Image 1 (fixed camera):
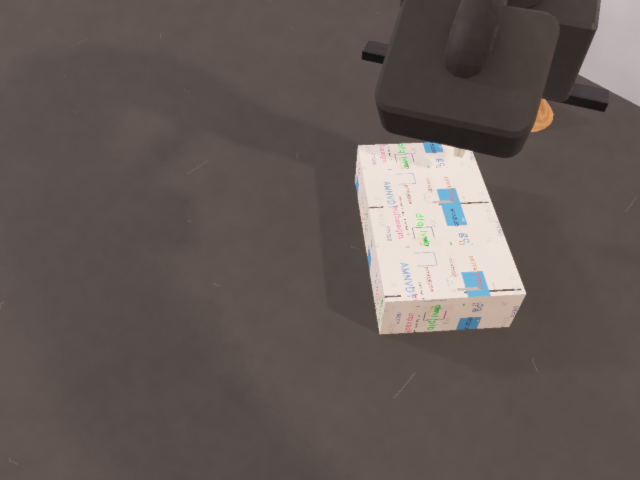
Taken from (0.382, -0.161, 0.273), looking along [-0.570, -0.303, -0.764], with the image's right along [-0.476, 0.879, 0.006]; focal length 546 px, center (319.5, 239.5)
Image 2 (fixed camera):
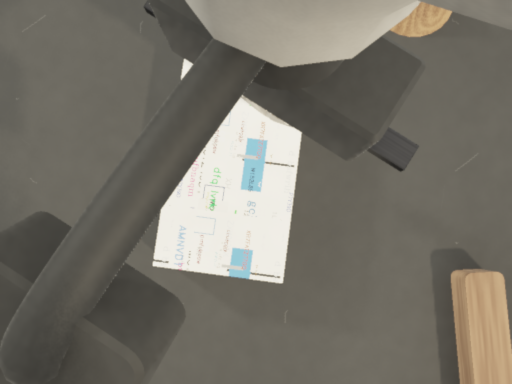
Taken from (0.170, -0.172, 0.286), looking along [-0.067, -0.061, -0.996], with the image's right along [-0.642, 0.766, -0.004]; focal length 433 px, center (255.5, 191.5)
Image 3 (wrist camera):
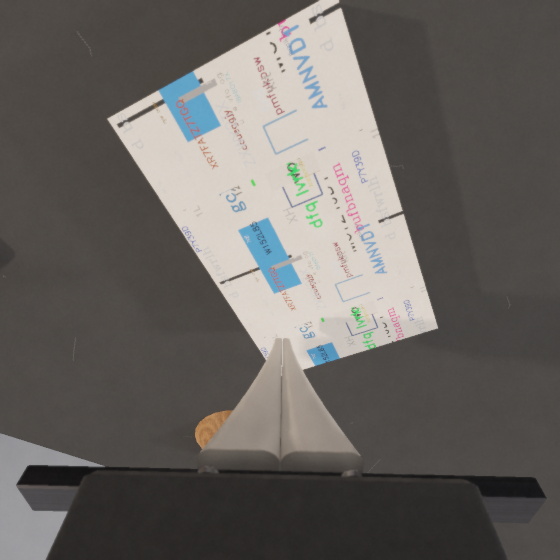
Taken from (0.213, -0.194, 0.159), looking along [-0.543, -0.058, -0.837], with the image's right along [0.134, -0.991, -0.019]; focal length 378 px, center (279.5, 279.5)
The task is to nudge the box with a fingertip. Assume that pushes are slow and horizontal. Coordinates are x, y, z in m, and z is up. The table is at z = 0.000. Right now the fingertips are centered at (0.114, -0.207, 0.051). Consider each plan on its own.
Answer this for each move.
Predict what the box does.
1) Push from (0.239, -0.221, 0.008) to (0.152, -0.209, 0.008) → It slides, and turns counterclockwise by about 15° (seen from above).
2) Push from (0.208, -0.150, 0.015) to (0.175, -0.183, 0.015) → It slides along with almost no turn.
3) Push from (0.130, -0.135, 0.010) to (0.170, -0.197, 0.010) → It slides, and turns clockwise by about 30° (seen from above).
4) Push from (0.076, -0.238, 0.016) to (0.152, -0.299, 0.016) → It slides, and turns counterclockwise by about 15° (seen from above).
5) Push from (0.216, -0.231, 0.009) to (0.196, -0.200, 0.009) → It slides, and turns counterclockwise by about 20° (seen from above).
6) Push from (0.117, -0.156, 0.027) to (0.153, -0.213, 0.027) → It slides along with almost no turn.
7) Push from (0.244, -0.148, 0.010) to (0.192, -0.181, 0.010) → It slides along with almost no turn.
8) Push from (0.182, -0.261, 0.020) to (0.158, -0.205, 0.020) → It slides, and turns counterclockwise by about 5° (seen from above).
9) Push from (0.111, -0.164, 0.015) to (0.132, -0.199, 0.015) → It slides, and turns counterclockwise by about 5° (seen from above).
